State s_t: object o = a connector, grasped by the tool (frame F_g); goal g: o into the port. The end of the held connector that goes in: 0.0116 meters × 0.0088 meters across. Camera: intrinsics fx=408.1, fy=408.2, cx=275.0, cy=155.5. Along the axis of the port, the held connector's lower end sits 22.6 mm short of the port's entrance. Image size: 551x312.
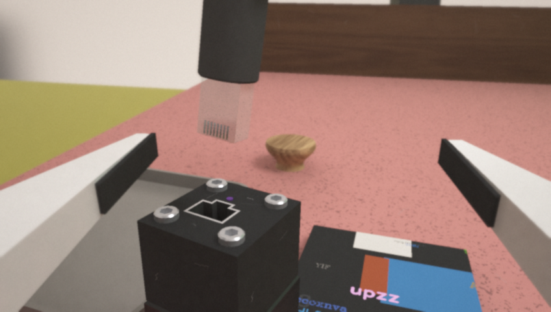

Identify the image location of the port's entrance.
[212, 211]

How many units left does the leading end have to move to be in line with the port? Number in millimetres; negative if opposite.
3.5

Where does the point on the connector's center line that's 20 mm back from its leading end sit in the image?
[230, 58]

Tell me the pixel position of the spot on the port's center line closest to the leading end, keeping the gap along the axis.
[208, 134]

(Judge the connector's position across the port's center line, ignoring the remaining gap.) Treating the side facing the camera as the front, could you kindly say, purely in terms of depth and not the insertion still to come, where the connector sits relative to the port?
In front of it

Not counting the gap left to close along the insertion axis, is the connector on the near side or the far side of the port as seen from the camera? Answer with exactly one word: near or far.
near

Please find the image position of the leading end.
[222, 136]

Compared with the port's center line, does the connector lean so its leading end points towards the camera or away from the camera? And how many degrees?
2 degrees towards

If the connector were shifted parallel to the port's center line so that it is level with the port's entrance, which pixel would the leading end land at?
[224, 213]
